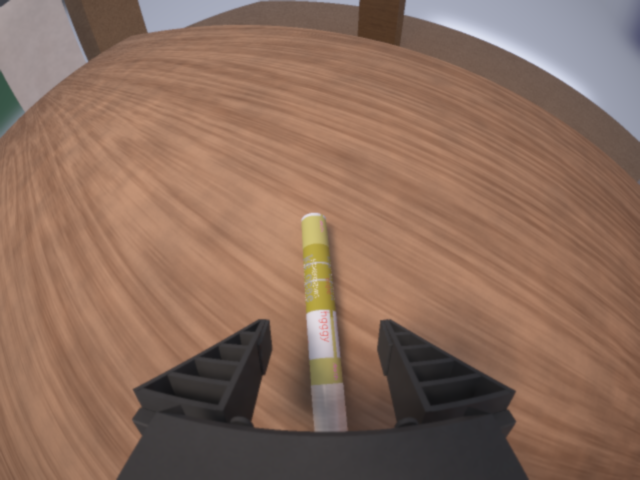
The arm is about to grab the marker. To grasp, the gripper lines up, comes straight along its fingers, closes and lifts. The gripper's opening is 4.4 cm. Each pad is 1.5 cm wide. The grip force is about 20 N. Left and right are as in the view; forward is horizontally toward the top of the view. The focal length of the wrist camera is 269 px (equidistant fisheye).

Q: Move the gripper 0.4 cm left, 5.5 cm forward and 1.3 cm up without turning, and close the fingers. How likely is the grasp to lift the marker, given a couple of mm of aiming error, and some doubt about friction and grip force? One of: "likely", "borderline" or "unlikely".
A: unlikely
